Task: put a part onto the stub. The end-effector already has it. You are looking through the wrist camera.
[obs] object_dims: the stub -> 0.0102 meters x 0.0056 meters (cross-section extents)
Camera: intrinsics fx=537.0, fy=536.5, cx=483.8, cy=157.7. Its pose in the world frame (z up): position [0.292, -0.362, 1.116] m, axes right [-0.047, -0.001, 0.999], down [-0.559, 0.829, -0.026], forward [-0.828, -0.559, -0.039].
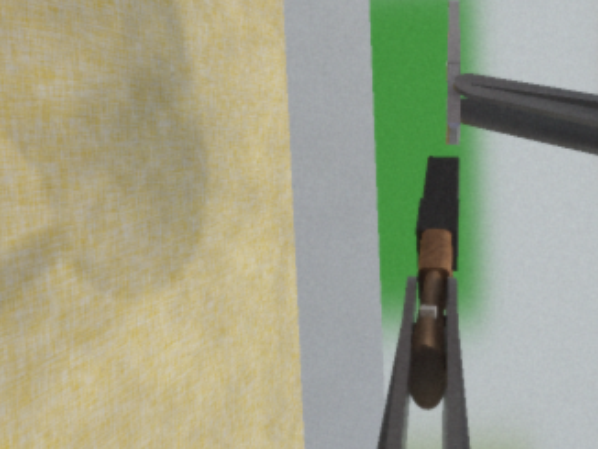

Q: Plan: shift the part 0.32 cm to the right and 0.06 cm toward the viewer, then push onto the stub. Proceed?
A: No. Swing the part's back end 3 degrees toward the viewer, pivoting on its leading end. Roll it 2 degrees clockwise, as seen from its back end. Then make that move, and guide it straight on.

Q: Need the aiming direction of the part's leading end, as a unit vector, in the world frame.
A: [-0.35, -0.94, -0.03]

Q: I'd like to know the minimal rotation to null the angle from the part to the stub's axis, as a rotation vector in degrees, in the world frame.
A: [2, -1, -3]

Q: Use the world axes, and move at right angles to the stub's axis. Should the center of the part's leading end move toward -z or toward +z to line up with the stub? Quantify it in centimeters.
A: 0.33 cm +z

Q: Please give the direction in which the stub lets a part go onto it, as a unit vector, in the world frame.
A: [-0.40, -0.92, -0.07]

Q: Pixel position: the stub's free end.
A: (453, 135)

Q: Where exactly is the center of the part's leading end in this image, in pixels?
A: (443, 174)

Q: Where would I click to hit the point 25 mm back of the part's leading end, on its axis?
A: (439, 221)

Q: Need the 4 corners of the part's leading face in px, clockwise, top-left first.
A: (427, 155), (459, 156), (459, 191), (428, 190)

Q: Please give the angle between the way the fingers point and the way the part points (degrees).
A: 4

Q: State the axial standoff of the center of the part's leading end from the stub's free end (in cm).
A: 2.65

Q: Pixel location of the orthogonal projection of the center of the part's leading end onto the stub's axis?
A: (453, 172)

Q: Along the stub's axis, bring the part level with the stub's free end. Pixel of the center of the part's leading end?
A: (445, 136)

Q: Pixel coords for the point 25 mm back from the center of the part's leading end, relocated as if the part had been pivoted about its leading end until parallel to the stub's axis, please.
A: (442, 217)
